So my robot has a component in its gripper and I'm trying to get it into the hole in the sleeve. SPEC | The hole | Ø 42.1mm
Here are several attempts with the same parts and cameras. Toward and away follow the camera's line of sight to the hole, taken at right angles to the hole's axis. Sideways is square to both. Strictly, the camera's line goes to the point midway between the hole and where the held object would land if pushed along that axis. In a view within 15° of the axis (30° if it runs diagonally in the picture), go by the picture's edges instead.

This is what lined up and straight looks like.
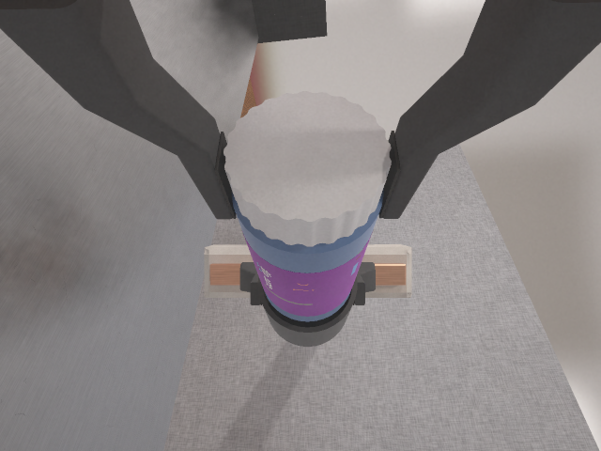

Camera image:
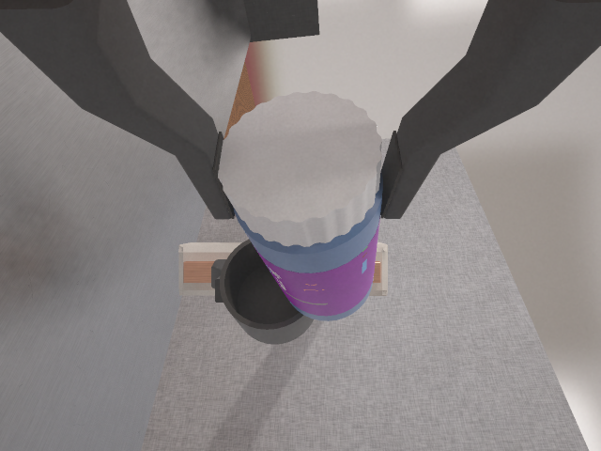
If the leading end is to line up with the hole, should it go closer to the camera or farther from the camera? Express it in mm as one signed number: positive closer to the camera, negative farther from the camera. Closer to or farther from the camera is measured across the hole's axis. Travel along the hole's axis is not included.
-2.7
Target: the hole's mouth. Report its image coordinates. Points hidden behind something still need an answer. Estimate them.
(269, 278)
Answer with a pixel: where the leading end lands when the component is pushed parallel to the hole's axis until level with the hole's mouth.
(326, 279)

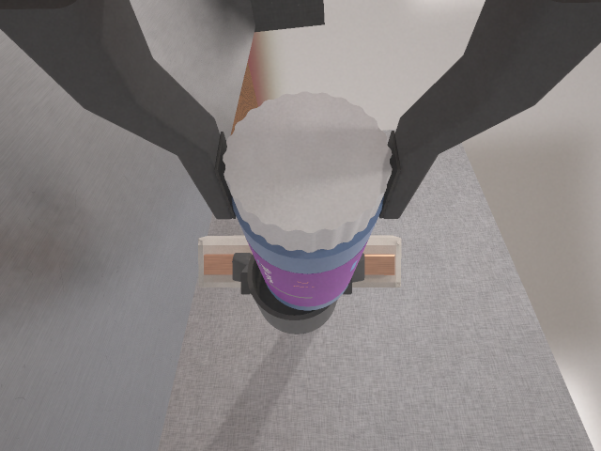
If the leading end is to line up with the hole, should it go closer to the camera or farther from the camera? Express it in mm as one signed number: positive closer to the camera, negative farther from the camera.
-0.9
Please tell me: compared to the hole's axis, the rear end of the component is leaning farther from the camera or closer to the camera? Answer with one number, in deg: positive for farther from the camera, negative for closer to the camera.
-3
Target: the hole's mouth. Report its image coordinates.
(295, 271)
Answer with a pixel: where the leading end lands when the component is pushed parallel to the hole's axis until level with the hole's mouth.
(307, 272)

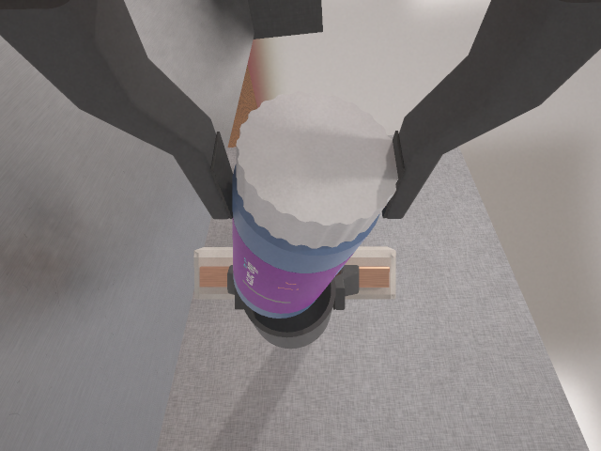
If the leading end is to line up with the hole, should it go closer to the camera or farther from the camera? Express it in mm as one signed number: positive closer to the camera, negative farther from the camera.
+2.8
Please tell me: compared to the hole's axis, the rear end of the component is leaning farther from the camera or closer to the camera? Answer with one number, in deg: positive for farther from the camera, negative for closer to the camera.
-2
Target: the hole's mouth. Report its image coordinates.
(288, 287)
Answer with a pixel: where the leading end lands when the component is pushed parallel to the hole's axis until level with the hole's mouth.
(280, 283)

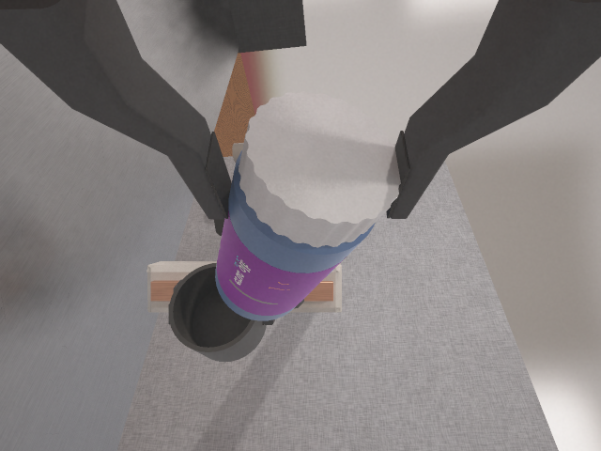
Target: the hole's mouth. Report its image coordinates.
(214, 304)
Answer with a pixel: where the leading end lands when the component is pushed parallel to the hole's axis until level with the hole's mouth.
(268, 295)

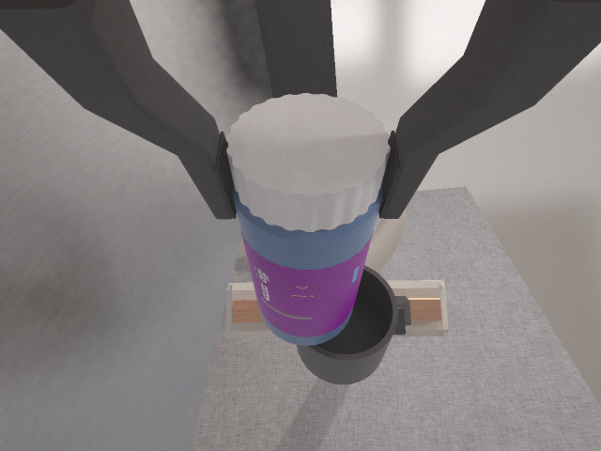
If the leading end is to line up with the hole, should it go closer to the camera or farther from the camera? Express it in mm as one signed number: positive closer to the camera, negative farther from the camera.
+0.7
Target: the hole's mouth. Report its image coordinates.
(343, 305)
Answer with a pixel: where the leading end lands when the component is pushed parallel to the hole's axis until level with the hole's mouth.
(306, 302)

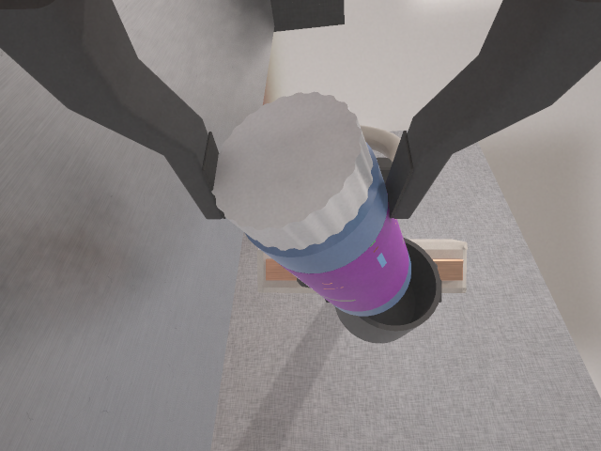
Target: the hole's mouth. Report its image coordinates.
(390, 279)
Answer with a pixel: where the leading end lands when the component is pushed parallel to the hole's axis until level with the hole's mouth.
(361, 276)

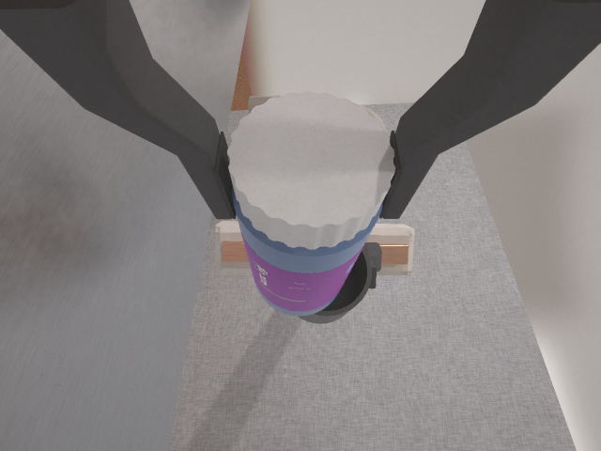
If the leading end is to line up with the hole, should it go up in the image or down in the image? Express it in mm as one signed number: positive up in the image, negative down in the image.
+5.3
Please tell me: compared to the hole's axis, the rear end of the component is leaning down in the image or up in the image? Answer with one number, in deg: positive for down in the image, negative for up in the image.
-5
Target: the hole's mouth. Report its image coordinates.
(325, 268)
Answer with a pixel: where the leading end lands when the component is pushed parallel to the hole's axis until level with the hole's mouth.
(298, 278)
